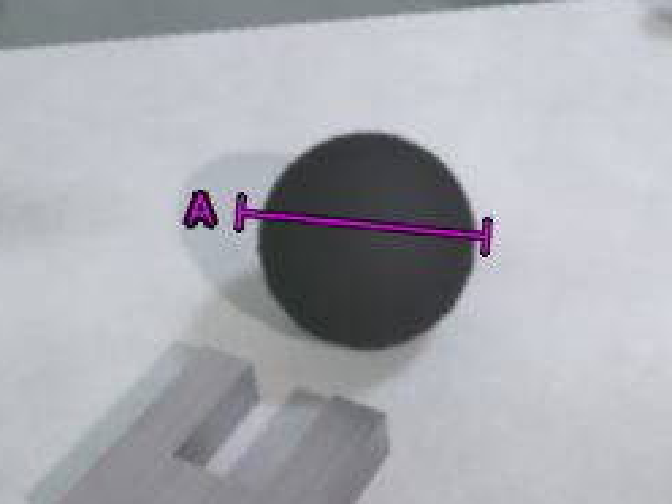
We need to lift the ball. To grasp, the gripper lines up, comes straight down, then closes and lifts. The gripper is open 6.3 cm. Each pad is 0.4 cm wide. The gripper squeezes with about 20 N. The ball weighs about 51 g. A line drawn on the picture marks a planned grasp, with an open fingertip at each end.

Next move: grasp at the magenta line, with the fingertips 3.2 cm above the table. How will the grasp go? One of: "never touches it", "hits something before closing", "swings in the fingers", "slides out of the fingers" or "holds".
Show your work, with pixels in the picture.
Open fingertips: (240, 212) and (486, 236)
Way in: clear.
The fingers overlap it by 2.2 cm from their tips.
Width at the pads: 5.3 cm
Once gripped, the pads press on it about 10° from head-on.
Weight: about 51 g
Center of mass: (368, 240), 0.0 cm horizontally from the middle of where it's gripped
The pads can hold that.
Answer: holds
